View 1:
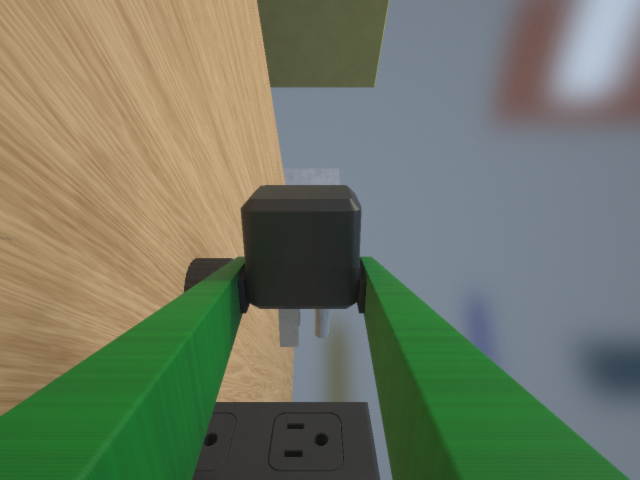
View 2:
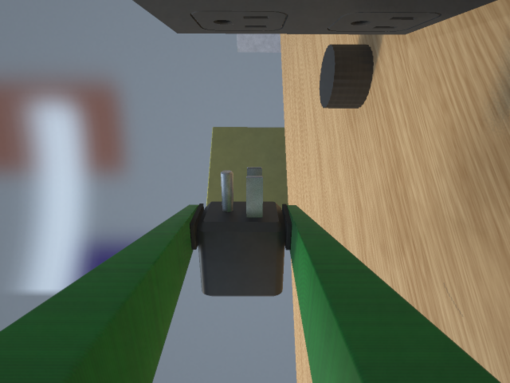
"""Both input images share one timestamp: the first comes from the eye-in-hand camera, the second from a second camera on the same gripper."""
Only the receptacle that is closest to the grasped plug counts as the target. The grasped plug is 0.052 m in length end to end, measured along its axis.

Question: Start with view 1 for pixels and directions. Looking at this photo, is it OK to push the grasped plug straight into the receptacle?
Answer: Yes. It's lined up and straight, so push it straight in.
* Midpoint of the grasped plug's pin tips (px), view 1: [305, 335]
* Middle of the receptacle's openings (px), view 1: [306, 439]
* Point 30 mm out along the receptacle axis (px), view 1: [305, 381]
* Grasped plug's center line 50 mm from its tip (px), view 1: [302, 198]
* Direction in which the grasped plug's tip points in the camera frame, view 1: [0.00, 0.94, 0.34]
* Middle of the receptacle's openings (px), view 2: [240, 22]
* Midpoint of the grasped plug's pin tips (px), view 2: [241, 171]
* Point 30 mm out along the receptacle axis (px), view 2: [241, 116]
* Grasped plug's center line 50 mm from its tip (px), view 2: [243, 276]
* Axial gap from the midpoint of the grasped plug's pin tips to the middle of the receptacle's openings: 51.1 mm
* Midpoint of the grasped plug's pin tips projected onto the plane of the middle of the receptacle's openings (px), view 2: [239, 22]
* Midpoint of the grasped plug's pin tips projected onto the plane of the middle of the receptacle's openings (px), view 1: [307, 439]
